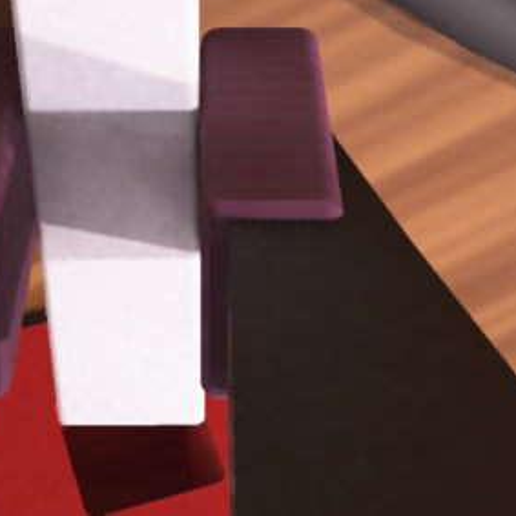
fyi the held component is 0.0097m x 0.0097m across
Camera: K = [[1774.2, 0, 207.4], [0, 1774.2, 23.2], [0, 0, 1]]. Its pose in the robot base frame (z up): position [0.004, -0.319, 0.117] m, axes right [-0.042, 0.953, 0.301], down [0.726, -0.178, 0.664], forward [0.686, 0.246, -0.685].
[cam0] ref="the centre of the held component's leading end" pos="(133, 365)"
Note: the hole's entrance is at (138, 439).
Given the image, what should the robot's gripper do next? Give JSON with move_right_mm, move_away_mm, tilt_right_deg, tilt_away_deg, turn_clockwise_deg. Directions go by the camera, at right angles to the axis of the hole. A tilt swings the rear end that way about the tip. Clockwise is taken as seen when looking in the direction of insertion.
{"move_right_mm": 0.0, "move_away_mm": -0.2, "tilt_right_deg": 0, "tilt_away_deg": -2, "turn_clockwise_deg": -17}
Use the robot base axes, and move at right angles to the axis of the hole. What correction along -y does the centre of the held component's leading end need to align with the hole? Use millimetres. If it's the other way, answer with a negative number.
0
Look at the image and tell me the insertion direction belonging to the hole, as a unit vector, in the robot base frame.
[1.00, 0.05, 0.00]
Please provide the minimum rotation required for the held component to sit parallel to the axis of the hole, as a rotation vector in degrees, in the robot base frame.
[0, 2, 0]
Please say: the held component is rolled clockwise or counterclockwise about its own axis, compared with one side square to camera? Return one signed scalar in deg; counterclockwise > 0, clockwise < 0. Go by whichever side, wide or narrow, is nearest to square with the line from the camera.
-5
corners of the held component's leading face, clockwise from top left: (66, 309), (204, 308), (204, 424), (57, 425)
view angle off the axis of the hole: 33°
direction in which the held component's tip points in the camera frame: [0.01, 0.74, 0.67]
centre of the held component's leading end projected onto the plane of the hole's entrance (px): (137, 437)
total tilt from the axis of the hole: 2°
